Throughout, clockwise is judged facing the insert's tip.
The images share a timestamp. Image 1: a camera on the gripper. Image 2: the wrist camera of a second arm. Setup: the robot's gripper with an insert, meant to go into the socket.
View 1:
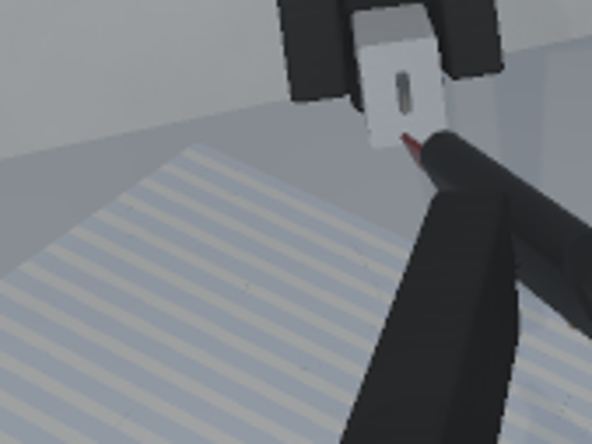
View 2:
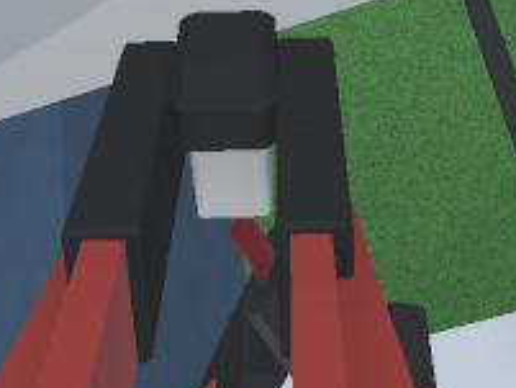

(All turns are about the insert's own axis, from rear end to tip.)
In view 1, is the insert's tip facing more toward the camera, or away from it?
away
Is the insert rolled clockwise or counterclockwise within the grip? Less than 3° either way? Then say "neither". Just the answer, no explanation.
clockwise
